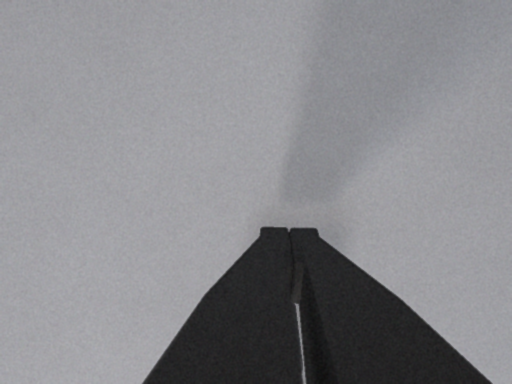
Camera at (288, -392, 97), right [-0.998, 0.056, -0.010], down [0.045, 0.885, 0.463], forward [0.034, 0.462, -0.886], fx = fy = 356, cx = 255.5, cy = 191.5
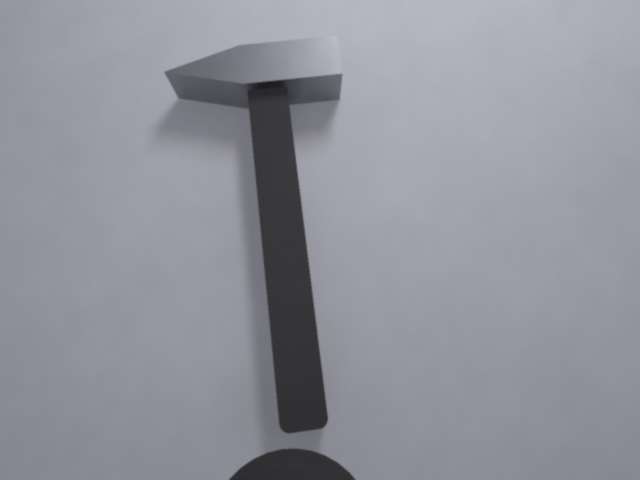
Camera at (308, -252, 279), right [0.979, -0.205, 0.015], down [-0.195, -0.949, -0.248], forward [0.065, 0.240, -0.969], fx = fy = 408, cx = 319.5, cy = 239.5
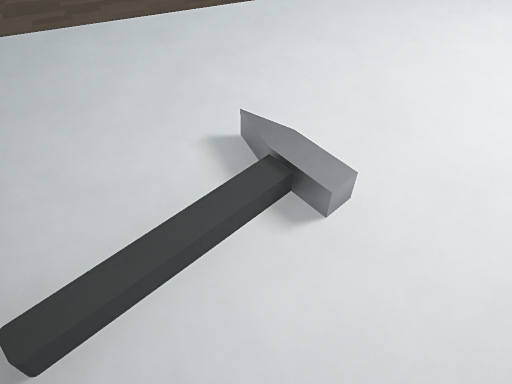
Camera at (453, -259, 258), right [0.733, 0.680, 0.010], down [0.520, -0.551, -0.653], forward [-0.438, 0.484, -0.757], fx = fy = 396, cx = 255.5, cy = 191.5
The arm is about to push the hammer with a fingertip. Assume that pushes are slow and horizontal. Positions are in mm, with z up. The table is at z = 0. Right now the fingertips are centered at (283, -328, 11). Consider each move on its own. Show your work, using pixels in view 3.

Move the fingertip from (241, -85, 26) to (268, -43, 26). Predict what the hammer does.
Center of mass: (285, 171)
Path: (211, 129) to (266, 121)
Looking along the push, its line passes 54 mm left of the center of mass.
Pushing on the left turns it clockwise.
Answer: It slides, and turns clockwise by about 20° (seen from above).

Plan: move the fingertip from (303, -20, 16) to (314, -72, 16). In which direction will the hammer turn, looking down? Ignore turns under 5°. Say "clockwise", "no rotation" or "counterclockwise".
Center of mass: (285, 171)
Path: (310, 135) to (283, 171)
Looking along the push, its line passes 1 mm right of the center of mass.
That leaves almost no lever to turn it.
Answer: no rotation

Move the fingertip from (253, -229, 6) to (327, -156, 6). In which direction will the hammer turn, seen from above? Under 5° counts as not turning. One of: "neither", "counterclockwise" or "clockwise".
Center of mass: (285, 171)
Path: (81, 250) to (222, 248)
Looking along the push, its line passes 70 mm right of the center of mass.
Pushing on the right turns it counterclockwise.
Answer: counterclockwise

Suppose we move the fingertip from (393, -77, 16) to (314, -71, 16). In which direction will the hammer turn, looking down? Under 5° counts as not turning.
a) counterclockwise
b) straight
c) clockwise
Center of mass: (285, 171)
Path: (358, 226) to (284, 170)
The line of the push goes through the center of mass.
That leaves almost no lever to turn it.
Answer: b

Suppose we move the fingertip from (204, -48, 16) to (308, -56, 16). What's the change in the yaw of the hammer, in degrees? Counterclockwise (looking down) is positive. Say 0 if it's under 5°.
Center of mass: (285, 171)
Path: (214, 104) to (289, 157)
Looking along the push, its line passes 14 mm left of the center of mass.
Pushing on the left turns it clockwise.
Answer: -16

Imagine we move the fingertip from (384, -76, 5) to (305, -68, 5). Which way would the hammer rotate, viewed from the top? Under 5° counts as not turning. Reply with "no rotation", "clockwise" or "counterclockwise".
Center of mass: (285, 171)
Path: (347, 228) to (277, 172)
Looking along the push, its line passes 1 mm right of the center of mass.
That leaves almost no lever to turn it.
Answer: no rotation

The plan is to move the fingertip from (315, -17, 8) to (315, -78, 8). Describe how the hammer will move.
Center of mass: (285, 171)
Path: (322, 146) to (279, 181)
The line of the push goes through the center of mass.
That leaves almost no lever to turn it.
Answer: It slides along with almost no turn.
